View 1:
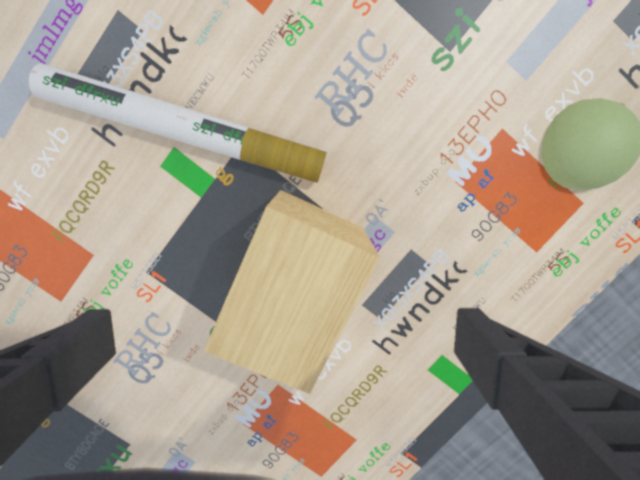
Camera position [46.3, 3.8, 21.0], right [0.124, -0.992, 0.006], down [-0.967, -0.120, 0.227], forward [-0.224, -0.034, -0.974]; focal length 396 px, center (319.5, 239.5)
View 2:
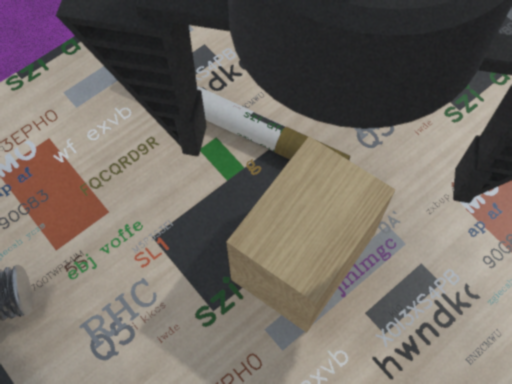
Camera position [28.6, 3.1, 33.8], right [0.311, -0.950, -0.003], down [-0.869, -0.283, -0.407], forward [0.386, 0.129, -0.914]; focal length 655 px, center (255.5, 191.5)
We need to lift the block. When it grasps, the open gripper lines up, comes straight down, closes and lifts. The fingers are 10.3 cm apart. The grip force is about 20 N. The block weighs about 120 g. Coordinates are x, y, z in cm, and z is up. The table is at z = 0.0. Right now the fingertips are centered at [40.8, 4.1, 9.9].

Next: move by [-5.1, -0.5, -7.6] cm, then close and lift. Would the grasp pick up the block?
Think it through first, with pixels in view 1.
Open fingertips: [196, 356] and [394, 355]
Their height above the table: 2.3 cm
Way in: clear.
The fingers overlap it by 3.7 cm from their tips.
They meet a corner or a slope.
That's too steep for friction to hold.
Answer: No

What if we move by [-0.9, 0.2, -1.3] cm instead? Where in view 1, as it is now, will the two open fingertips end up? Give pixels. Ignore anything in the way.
[128, 336] and [431, 335]

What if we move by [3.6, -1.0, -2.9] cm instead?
[185, 205] and [475, 204]

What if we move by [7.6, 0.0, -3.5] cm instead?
[167, 84] and [464, 84]
